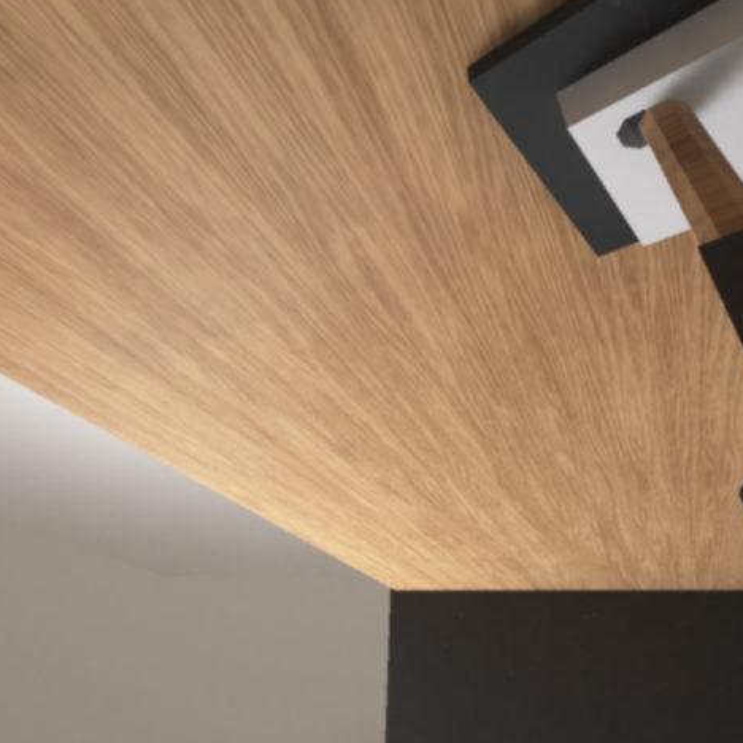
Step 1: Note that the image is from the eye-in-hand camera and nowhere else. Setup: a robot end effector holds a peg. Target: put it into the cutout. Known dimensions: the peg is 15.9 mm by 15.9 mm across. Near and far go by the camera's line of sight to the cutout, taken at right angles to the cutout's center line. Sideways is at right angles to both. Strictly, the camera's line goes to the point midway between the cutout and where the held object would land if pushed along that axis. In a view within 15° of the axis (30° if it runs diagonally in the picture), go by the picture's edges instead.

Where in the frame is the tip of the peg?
x=665, y=120
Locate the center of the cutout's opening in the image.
x=642, y=129
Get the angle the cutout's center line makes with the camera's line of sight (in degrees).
40
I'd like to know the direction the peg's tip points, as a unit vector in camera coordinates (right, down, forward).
[0.17, -0.63, 0.76]
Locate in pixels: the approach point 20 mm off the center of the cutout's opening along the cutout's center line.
x=659, y=163
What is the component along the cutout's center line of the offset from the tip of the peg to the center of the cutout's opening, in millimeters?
1.4
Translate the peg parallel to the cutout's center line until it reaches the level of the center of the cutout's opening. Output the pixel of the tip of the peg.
x=664, y=118
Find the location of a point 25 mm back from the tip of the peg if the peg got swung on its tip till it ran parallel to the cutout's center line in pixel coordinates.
x=689, y=164
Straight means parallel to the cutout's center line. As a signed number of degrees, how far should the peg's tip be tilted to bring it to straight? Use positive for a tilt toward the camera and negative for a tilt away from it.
+9°
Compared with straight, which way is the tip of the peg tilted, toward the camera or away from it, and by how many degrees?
Away from the camera, 9°
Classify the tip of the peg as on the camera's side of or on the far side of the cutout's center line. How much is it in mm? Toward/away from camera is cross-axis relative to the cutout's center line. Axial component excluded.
0.2 mm to the camera's side
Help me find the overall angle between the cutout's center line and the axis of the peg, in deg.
9
